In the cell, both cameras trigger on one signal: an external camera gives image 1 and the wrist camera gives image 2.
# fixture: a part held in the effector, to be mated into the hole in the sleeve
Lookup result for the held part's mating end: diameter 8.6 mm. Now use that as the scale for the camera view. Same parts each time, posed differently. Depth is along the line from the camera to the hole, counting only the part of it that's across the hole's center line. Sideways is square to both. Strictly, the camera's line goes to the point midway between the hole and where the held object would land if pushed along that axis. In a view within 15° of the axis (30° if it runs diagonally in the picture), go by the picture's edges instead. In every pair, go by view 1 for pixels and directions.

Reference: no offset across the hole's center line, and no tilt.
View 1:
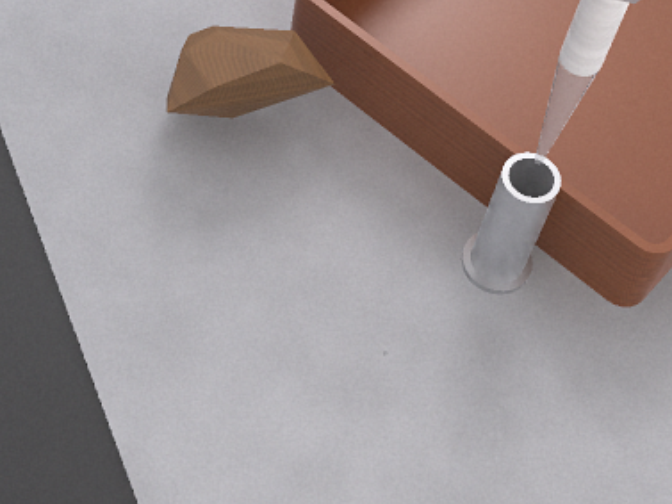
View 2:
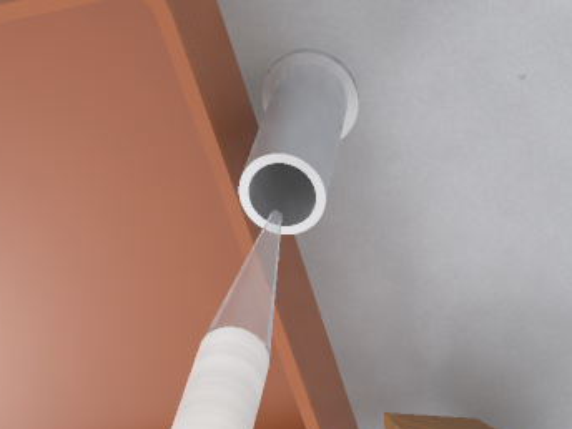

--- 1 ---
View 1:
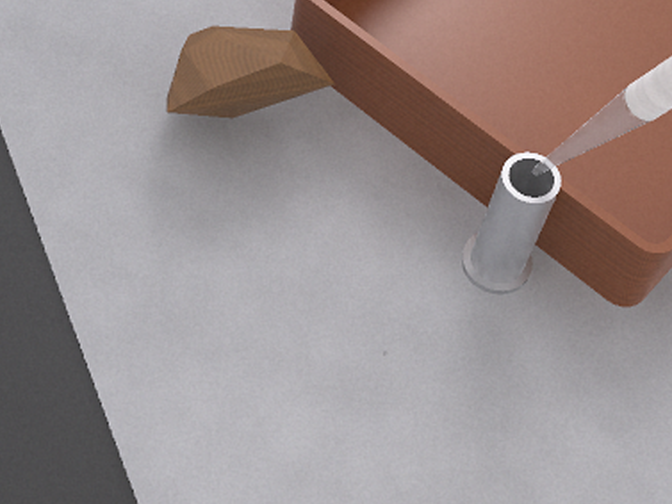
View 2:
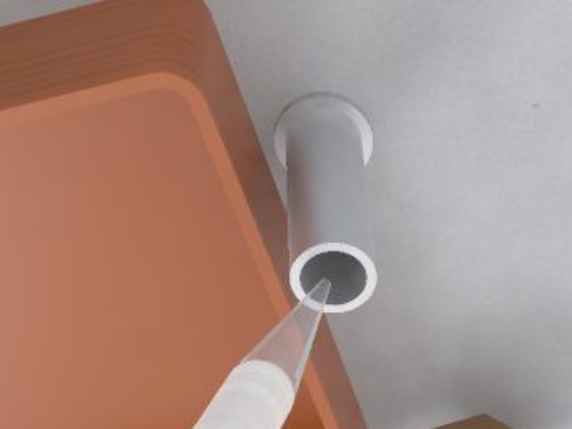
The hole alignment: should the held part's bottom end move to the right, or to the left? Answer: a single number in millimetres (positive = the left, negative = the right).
0
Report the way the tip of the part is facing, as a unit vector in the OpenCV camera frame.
[-0.37, 0.42, 0.83]

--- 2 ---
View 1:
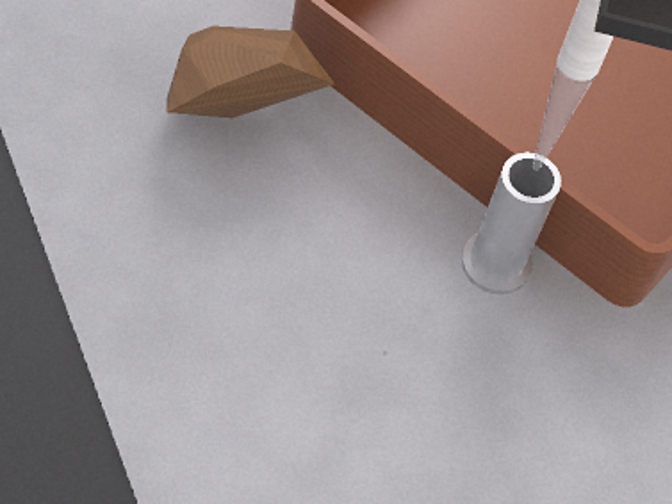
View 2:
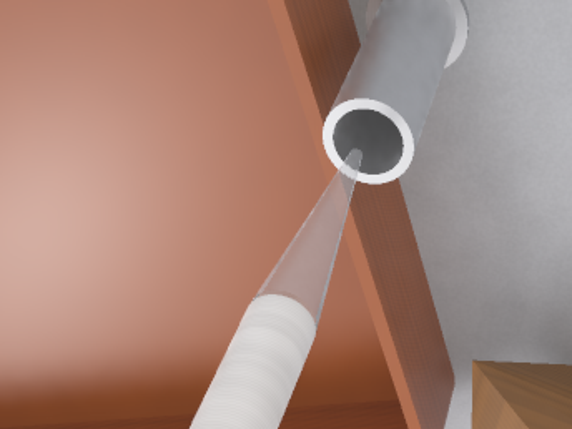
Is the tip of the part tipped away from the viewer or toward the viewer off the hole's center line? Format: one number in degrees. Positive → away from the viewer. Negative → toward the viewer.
-1.5
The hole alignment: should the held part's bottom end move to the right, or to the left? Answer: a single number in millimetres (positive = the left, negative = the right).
0
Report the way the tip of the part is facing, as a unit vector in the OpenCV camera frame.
[-0.03, 0.59, 0.81]

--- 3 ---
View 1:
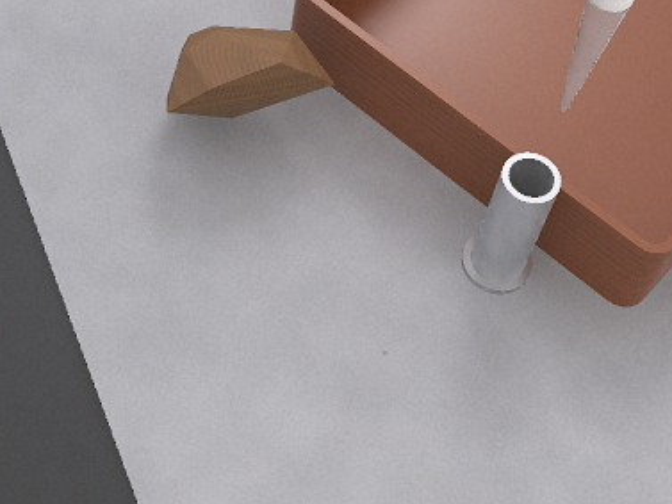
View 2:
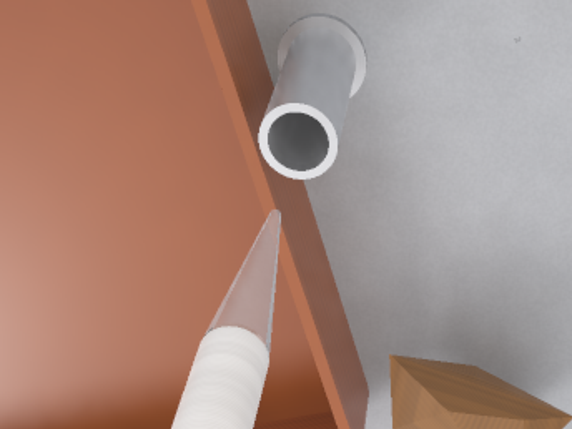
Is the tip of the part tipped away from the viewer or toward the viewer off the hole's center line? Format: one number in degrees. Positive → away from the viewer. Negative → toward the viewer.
0.0
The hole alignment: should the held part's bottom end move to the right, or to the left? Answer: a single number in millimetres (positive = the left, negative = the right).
1
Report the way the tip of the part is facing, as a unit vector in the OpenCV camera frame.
[-0.02, 0.57, 0.82]

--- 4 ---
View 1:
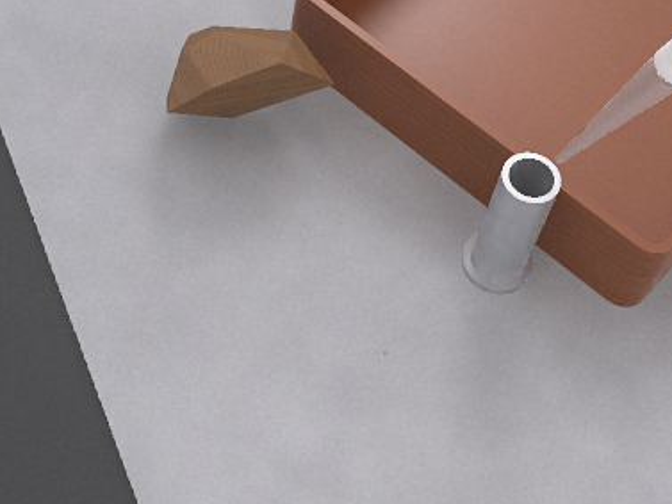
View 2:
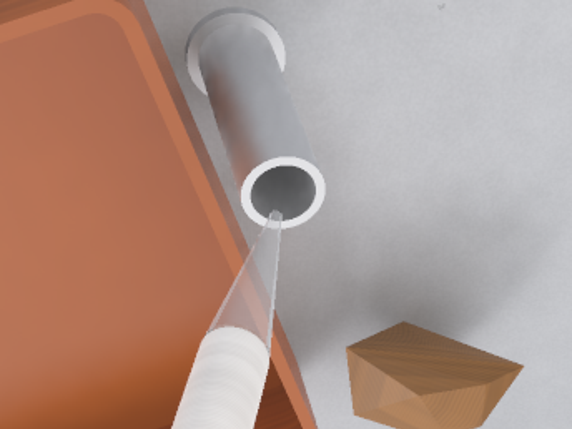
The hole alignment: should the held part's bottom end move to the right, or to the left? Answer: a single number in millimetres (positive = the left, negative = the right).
4
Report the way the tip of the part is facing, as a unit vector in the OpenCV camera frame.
[-0.40, 0.52, 0.76]

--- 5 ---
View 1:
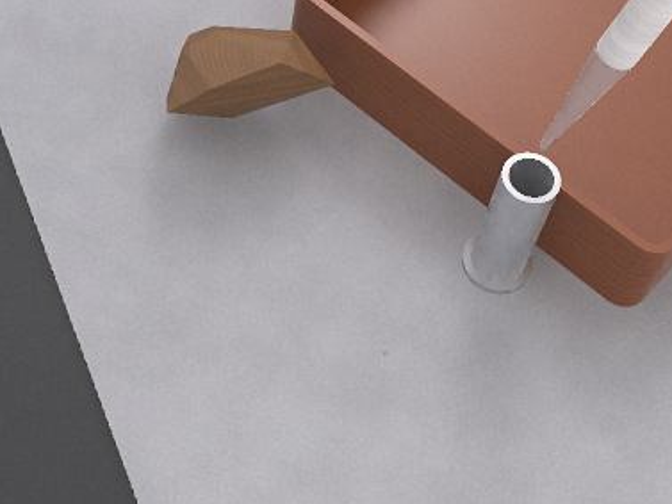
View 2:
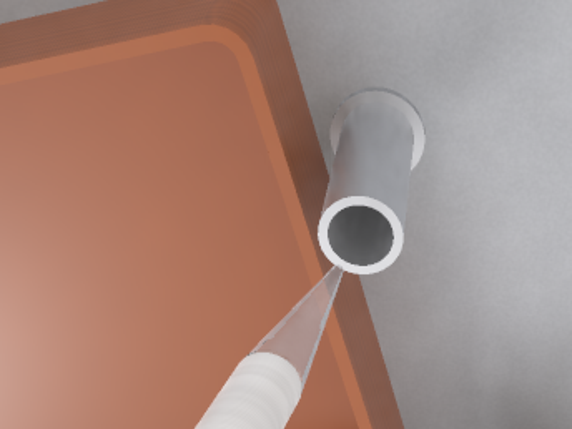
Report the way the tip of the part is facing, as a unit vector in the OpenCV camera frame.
[-0.19, 0.53, 0.83]
